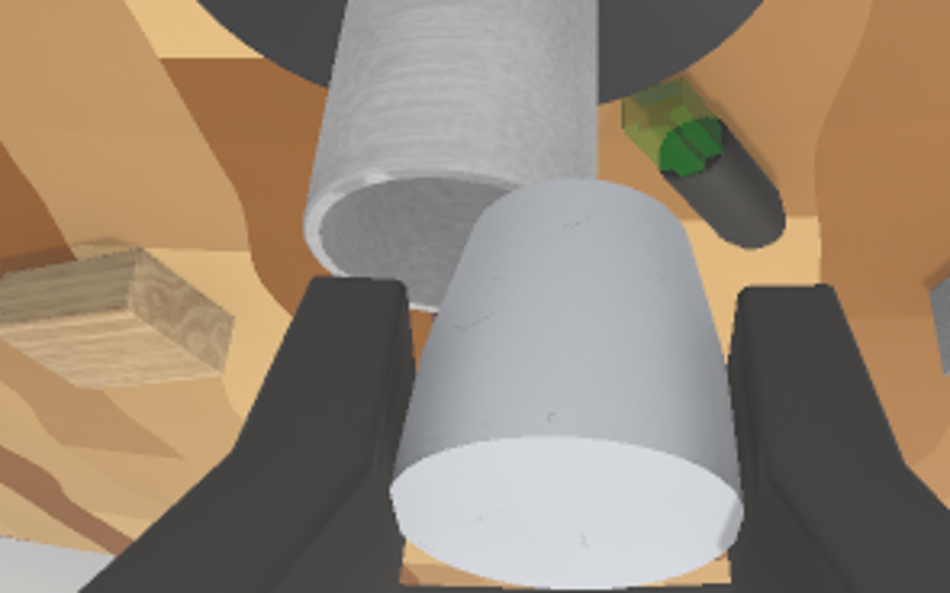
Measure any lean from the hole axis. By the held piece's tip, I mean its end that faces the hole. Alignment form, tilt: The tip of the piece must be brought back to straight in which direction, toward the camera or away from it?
The tip must be brought back 10° toward the camera.

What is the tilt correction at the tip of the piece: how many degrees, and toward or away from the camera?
10° toward the camera

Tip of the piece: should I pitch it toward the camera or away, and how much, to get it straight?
Toward, 10°

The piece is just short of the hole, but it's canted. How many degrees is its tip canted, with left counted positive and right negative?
-2°

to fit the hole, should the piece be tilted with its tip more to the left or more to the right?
left

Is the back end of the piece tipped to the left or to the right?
left

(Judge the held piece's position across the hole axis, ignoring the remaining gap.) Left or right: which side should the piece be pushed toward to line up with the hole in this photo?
left

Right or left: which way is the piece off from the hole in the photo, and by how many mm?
Right, 12.6 mm

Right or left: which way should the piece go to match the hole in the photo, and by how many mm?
Left, 12.6 mm

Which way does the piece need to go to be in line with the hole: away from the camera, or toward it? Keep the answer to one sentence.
It needs to go away from the camera.

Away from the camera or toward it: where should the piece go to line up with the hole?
Away from it
